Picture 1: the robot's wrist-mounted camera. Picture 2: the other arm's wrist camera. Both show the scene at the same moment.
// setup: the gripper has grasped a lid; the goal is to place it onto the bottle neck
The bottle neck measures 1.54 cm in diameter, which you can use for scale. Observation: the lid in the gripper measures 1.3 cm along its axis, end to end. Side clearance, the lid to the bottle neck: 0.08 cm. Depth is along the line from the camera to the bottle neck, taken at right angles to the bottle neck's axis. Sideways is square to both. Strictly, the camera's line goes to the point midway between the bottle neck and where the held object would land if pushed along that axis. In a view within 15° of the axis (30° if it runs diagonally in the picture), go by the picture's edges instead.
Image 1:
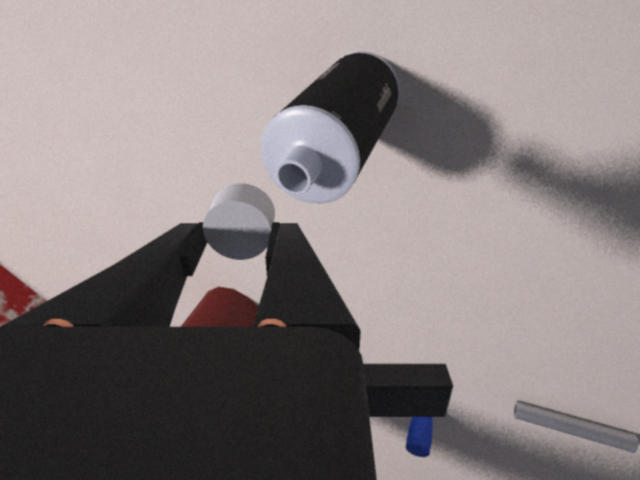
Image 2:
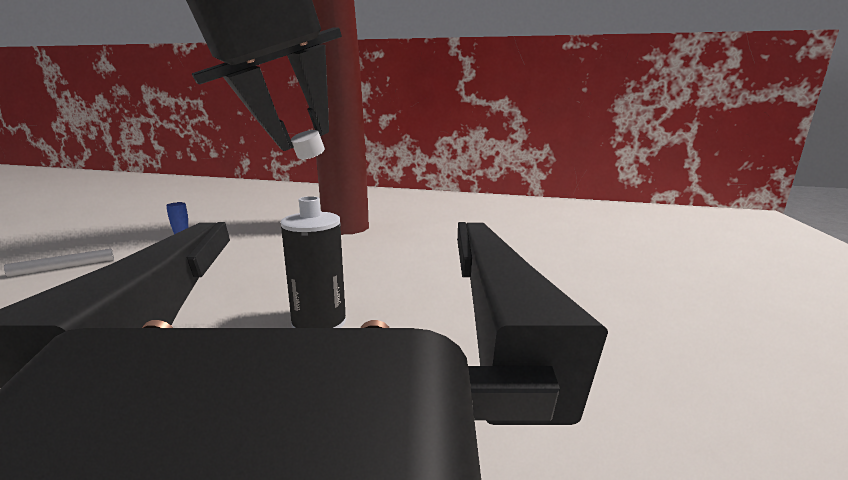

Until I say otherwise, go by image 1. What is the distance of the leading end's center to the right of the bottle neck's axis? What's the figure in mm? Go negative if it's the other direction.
-5.6

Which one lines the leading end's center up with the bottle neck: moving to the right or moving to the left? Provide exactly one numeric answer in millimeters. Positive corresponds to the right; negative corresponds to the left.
5.6

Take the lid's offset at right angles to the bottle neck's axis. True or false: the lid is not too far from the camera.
True

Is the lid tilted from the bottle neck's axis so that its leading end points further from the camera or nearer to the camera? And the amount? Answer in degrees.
further, 18 degrees

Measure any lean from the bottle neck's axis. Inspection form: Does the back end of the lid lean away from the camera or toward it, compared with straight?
The back end leans 18° toward the camera.

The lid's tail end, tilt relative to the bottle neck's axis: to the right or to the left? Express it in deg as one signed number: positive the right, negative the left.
11
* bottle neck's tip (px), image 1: (292, 178)
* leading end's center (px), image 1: (244, 211)
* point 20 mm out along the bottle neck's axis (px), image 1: (271, 204)
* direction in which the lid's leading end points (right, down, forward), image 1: [0.00, -0.52, 0.86]
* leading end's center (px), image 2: (311, 152)
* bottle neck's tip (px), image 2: (309, 198)
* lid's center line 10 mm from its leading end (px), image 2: (306, 140)
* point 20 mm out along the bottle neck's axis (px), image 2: (306, 172)
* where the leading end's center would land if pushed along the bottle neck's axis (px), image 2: (314, 199)
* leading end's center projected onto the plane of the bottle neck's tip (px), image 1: (286, 163)

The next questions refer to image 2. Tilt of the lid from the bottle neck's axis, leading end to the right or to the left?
right

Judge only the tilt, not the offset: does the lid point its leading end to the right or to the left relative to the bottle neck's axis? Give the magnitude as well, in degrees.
right, 16 degrees
